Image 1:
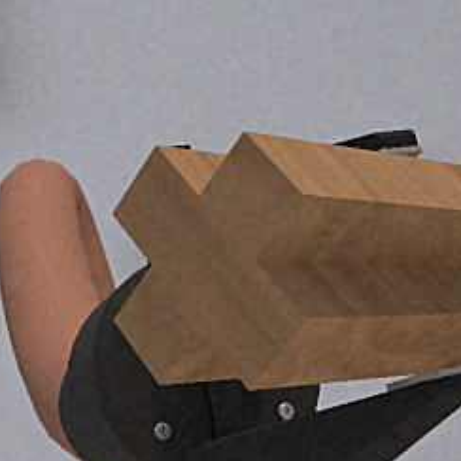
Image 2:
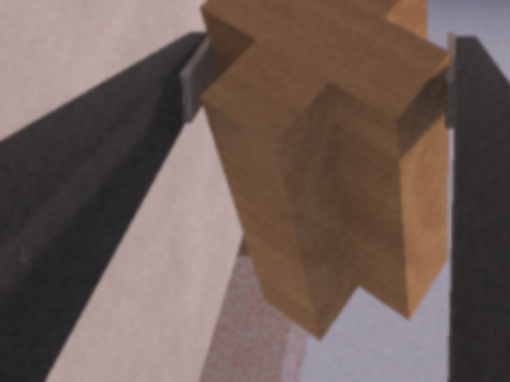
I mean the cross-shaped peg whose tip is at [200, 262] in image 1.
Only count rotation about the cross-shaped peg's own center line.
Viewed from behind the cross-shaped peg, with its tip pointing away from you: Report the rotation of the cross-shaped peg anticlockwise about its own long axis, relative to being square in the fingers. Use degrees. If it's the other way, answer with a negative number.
-31

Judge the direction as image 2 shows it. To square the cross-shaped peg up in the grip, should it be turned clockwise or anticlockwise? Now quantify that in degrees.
31 deg anticlockwise

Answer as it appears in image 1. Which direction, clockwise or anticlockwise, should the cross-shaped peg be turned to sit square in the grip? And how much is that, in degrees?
31 deg clockwise

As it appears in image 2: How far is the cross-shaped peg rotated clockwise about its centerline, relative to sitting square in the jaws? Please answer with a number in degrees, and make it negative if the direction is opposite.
31
